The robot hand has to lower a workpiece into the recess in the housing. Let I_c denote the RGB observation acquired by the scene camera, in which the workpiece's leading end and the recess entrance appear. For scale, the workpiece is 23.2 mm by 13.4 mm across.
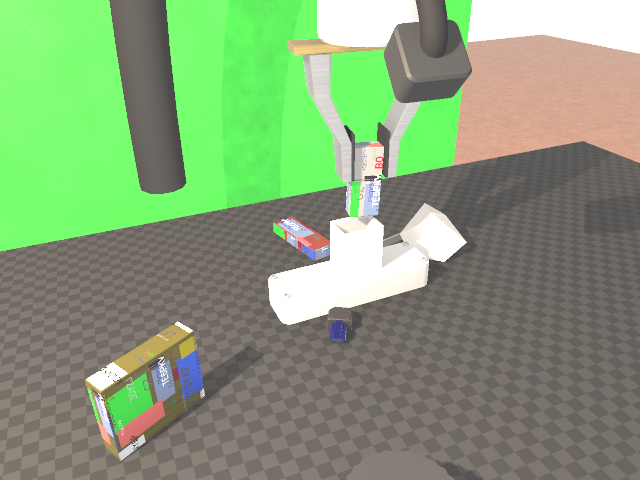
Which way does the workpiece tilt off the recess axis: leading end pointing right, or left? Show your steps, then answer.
Leading end at (361, 212)
50 mm back along its center line: (366, 153)
If it were straight, that would be at (363, 154)
The difference has a component of 2.9 px right
At about 1.32 px/mm, that's 2.9 / 1.32 = 2.2 mm
Its upper end leans asin(2.2 / 50) = 3° that way, so its leading end points left
Answer: left
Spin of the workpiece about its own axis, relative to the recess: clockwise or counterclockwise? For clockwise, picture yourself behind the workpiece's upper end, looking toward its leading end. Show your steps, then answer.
Across its leading end, its midline runs from (348, 213) to (374, 211)
Matched to the recess, that would run from (349, 215) to (373, 210)
So it's rolled about 11° clockwise
Answer: clockwise
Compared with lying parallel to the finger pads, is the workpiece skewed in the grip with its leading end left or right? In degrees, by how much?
left, 3°
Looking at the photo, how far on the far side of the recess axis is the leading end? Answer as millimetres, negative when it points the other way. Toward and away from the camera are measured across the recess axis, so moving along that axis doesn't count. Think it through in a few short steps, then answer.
Leading end at (361, 212), recess at (356, 223)
Gap along the axis ≈ 6.2 mm
Pushed straight in, it lands at (361, 219)
Its miss has a component of 3.8 px away from the camera
Scale that way ≈ 0.58 px/mm
Offset = 3.8 / 0.58 = 6.6 mm
Answer: 6.6
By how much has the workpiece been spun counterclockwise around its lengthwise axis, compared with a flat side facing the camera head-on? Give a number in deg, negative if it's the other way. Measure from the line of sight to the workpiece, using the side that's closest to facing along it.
19
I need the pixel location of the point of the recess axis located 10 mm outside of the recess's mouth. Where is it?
(356, 212)
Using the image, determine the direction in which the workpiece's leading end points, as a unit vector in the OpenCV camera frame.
[-0.03, 0.88, 0.48]
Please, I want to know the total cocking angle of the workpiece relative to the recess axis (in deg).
3°
